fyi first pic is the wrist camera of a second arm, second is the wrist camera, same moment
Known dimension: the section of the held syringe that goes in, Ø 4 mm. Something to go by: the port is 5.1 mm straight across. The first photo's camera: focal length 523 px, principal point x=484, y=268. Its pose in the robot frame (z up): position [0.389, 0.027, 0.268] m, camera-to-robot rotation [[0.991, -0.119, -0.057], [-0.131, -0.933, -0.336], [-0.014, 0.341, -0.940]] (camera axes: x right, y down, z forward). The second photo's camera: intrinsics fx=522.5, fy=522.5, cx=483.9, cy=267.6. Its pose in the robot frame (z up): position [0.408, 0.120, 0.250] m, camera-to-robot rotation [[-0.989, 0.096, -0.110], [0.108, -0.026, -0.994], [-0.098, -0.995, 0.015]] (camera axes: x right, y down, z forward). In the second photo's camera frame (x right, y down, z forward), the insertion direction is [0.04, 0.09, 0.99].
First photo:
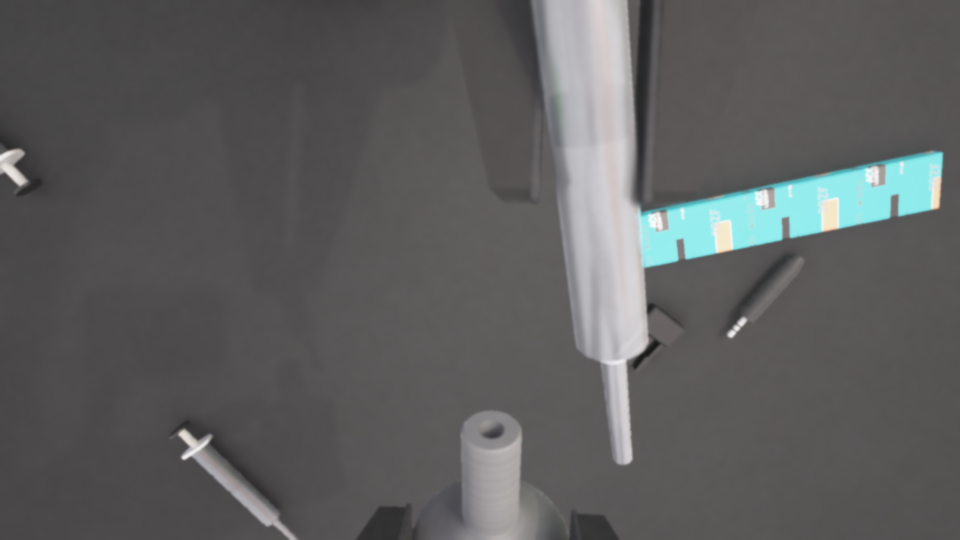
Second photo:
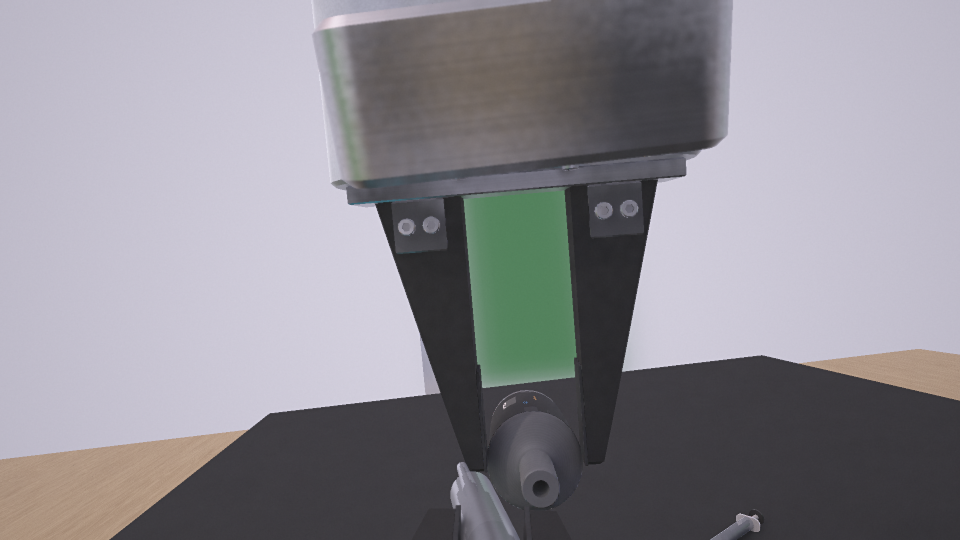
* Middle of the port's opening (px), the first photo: x=491, y=429
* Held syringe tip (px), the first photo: x=622, y=457
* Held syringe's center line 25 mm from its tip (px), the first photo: x=610, y=335
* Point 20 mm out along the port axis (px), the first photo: x=492, y=340
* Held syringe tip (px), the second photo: x=462, y=467
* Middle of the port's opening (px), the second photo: x=540, y=488
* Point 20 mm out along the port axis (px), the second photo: x=546, y=513
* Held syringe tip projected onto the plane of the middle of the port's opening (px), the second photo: x=462, y=465
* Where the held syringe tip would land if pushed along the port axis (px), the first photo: x=621, y=465
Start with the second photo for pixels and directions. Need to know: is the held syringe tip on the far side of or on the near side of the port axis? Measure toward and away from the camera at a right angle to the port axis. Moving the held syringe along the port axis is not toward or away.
Near side
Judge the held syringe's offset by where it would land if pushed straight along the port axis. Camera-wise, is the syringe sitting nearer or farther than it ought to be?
nearer
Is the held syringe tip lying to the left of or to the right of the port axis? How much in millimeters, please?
23.6 mm left
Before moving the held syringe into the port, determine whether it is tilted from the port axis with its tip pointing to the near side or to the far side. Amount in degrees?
0.5° to the far side
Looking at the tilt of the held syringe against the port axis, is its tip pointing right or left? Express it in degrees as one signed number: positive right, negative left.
-10.4
